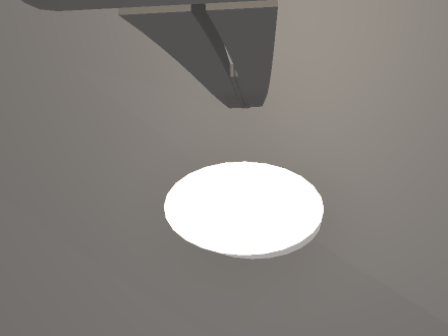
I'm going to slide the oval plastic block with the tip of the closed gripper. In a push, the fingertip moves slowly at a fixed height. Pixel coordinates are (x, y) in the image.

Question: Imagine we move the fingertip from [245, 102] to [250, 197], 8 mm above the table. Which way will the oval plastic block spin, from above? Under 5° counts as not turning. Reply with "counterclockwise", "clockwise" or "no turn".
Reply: no turn
